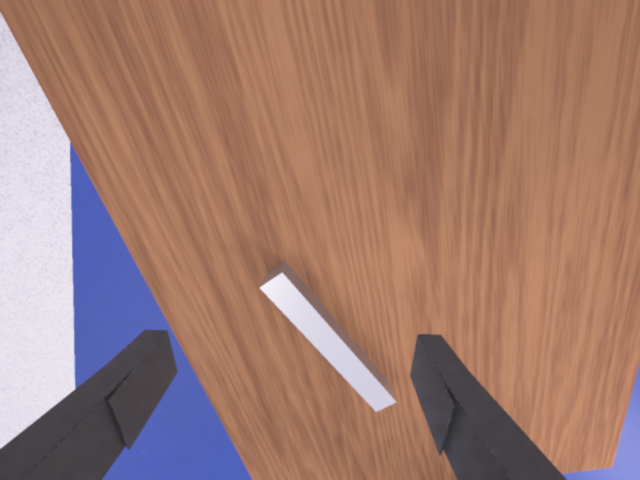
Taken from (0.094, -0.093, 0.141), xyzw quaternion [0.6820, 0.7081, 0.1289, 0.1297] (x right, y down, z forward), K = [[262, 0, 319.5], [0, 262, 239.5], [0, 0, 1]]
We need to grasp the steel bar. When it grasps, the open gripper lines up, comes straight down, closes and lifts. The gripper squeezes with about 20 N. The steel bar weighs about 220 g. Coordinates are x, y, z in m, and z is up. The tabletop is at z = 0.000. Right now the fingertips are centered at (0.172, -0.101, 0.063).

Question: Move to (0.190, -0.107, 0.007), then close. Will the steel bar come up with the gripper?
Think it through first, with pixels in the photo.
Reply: Open fingertips: (217, 305) and (370, 308)
Their height above the table: 0.007 m
Way in: clear.
The fingers overlap it by 0.007 m from their tips.
Width at the pads: 0.037 m
Once gripped, the pads press on it head-on.
Weight: about 220 g
Center of mass: (334, 342), 0.034 m horizontally from the middle of where it's gripped
The pads can hold that.
Answer: Yes

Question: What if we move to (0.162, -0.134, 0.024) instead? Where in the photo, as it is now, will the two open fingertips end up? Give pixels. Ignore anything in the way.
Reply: (146, 277) and (328, 280)

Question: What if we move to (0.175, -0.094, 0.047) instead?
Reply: (208, 331) and (417, 335)

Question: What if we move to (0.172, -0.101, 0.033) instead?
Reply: (204, 306) and (393, 309)

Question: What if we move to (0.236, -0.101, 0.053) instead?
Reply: (203, 435) and (386, 438)

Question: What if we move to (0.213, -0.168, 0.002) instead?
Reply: (131, 327) and (272, 330)

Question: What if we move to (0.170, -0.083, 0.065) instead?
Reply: (219, 354) and (465, 358)

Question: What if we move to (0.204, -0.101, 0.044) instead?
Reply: (203, 373) and (390, 376)

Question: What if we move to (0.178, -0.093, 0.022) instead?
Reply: (229, 304) and (401, 307)
